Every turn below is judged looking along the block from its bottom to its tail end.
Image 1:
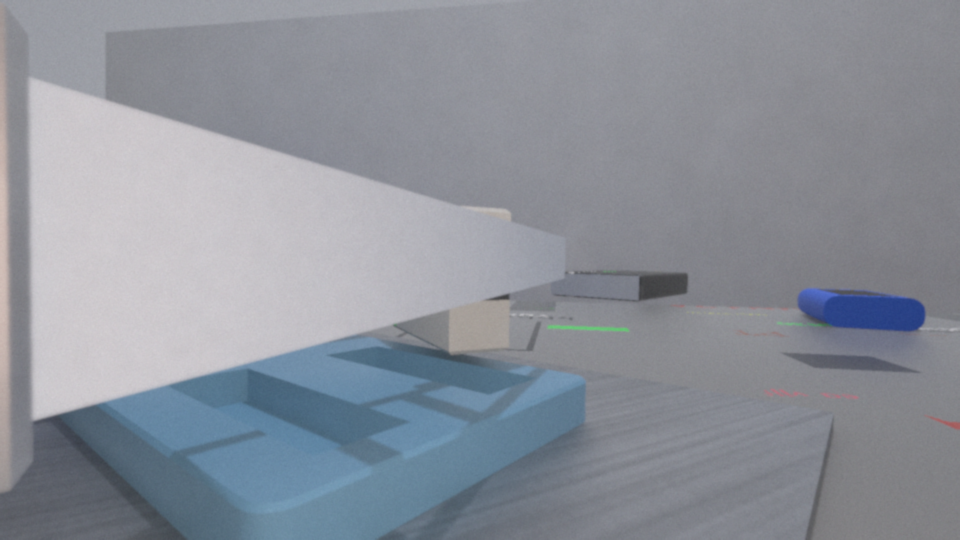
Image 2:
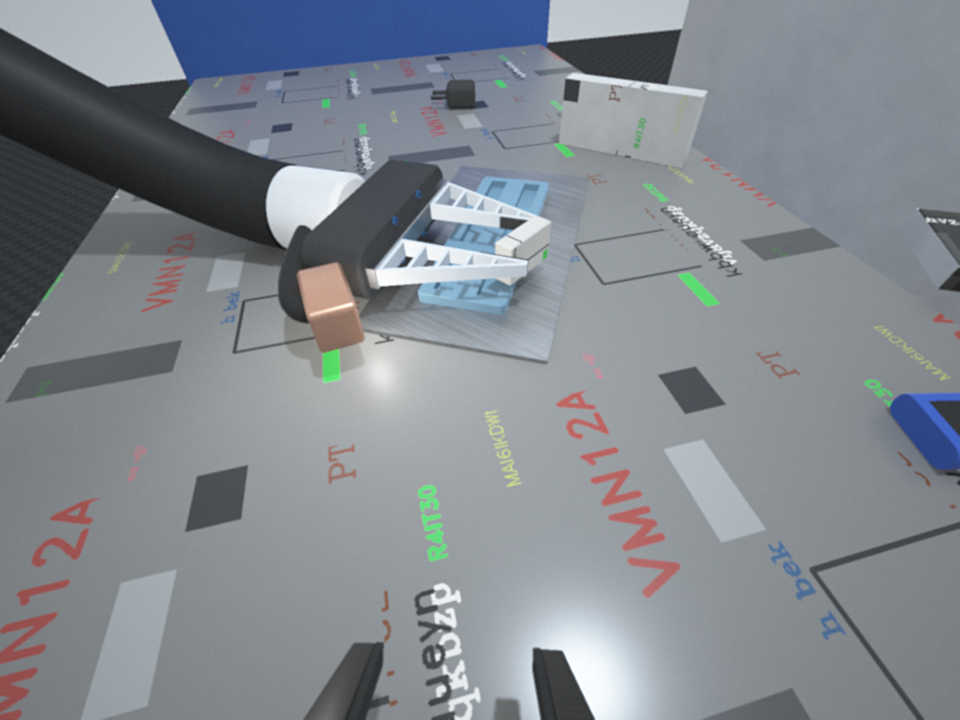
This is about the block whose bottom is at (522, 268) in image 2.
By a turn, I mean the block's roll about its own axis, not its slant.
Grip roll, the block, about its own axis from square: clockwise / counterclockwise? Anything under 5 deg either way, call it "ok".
Counterclockwise
